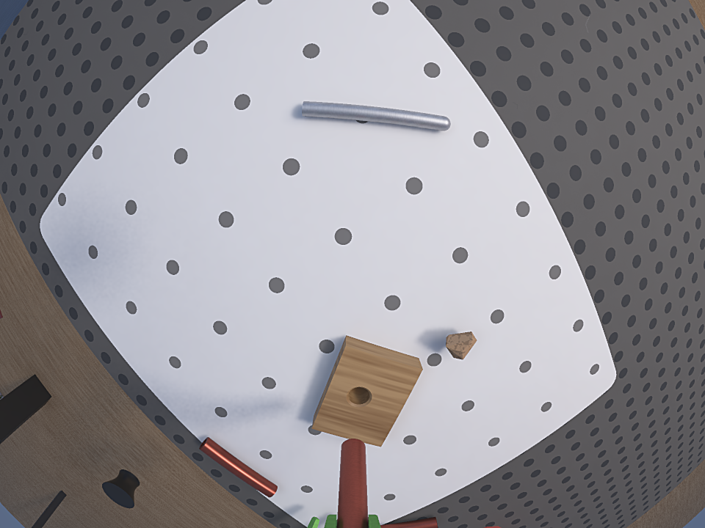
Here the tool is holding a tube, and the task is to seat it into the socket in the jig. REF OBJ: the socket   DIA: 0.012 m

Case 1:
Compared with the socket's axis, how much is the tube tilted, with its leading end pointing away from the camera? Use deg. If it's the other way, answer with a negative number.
1.1
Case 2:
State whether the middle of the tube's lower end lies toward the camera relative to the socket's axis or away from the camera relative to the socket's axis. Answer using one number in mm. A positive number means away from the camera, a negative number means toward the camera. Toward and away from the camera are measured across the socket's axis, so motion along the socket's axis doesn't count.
3.4
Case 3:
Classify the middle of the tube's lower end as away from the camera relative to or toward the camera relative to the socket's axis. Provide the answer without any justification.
Away
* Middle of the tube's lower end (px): [353, 447]
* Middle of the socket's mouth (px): [359, 397]
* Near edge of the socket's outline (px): [358, 388]
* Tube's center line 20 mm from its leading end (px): [353, 477]
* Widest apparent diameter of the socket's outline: 22 px
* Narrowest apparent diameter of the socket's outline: 17 px
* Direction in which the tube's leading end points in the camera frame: [0.01, -0.21, 0.98]
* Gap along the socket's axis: 37.6 mm
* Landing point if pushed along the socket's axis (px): [353, 402]
